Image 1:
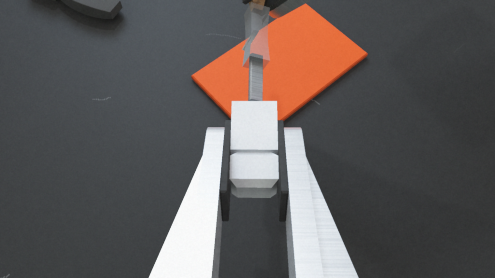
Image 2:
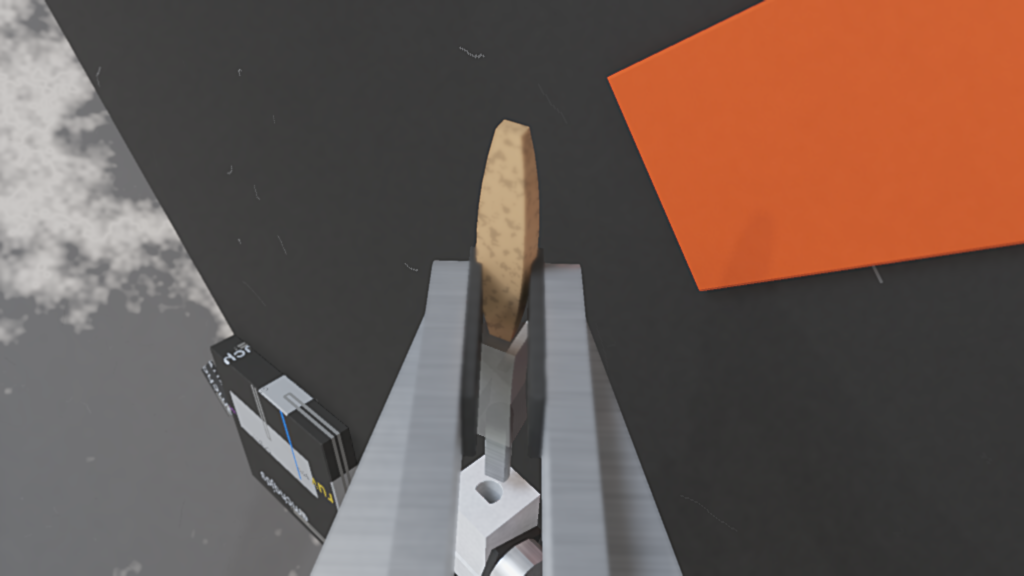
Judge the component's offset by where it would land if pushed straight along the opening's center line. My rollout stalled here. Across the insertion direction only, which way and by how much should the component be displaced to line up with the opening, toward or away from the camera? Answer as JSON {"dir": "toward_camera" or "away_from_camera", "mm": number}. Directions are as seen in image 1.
{"dir": "toward_camera", "mm": 1.6}

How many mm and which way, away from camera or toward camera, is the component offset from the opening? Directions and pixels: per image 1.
1.6 mm away from the camera.
